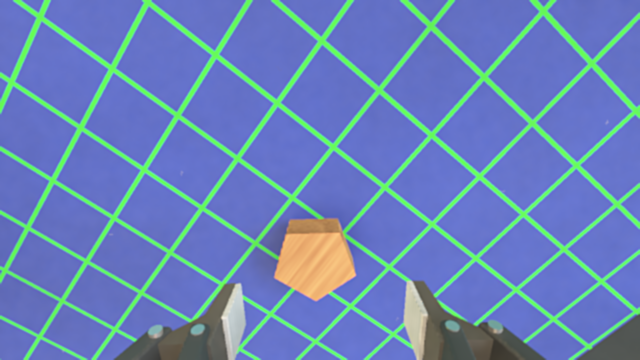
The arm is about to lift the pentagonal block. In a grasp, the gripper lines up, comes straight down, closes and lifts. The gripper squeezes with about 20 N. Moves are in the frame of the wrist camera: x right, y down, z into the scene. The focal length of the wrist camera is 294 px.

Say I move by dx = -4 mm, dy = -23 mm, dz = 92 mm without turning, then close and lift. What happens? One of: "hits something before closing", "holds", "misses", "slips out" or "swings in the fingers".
holds

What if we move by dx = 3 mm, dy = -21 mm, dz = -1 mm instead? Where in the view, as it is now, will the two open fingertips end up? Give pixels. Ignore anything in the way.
[249, 259] and [412, 256]

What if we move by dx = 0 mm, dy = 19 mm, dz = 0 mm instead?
[243, 345] and [405, 343]

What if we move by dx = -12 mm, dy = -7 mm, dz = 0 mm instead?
[217, 288] and [379, 286]

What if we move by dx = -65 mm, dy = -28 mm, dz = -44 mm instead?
[0, 275] and [238, 271]

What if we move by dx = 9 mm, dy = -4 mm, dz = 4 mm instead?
[264, 292] and [420, 289]

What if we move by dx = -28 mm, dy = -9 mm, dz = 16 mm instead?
[197, 273] and [341, 270]
